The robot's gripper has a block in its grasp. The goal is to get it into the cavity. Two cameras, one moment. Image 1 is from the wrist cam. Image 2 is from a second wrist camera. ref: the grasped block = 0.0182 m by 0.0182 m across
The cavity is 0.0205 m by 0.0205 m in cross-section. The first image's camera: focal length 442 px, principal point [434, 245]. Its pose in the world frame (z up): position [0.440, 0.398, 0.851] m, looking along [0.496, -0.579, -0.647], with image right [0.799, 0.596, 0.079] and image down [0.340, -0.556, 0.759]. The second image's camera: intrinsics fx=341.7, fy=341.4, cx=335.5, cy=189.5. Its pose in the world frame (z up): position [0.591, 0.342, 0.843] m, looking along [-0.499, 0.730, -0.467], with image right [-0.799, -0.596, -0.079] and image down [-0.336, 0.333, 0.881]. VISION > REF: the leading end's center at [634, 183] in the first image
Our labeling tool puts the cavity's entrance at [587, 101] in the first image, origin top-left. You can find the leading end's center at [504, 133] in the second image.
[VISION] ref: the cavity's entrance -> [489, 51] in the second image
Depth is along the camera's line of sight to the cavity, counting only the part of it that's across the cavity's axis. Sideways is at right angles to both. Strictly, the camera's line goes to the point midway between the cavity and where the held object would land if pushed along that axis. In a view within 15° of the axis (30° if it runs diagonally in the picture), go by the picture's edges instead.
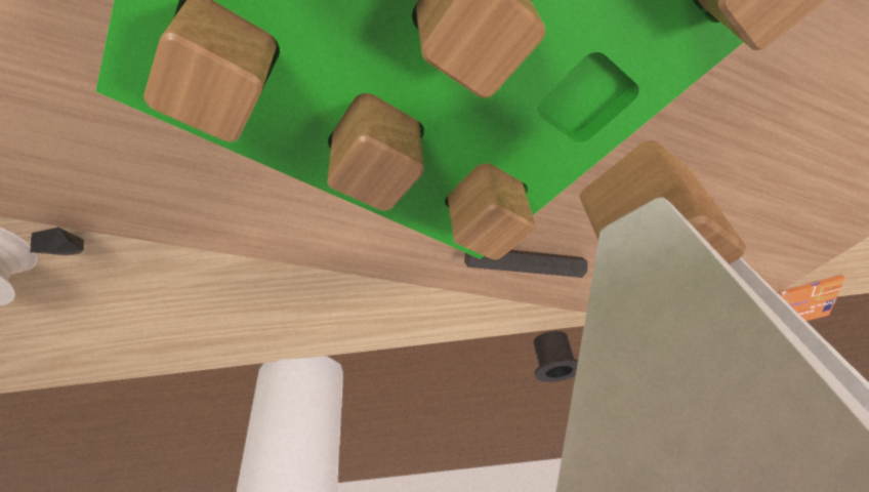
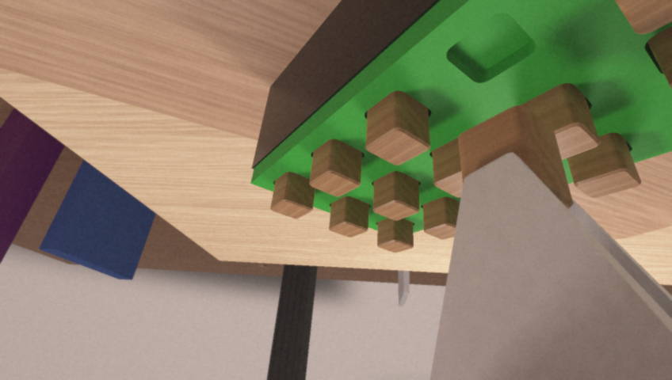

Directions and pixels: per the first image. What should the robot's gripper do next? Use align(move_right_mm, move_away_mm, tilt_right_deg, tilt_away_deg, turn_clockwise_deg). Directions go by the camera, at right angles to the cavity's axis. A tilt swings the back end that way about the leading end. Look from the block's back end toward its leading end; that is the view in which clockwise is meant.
align(-0.2, -0.4, 0, 0, 0)
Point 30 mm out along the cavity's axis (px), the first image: [630, 178]
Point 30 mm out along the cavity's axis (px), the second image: [504, 129]
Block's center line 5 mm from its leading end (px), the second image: [507, 149]
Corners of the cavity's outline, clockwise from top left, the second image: [441, 54], [503, 7], [540, 48], [479, 86]
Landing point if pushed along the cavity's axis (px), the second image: [489, 51]
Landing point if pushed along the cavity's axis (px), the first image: [588, 101]
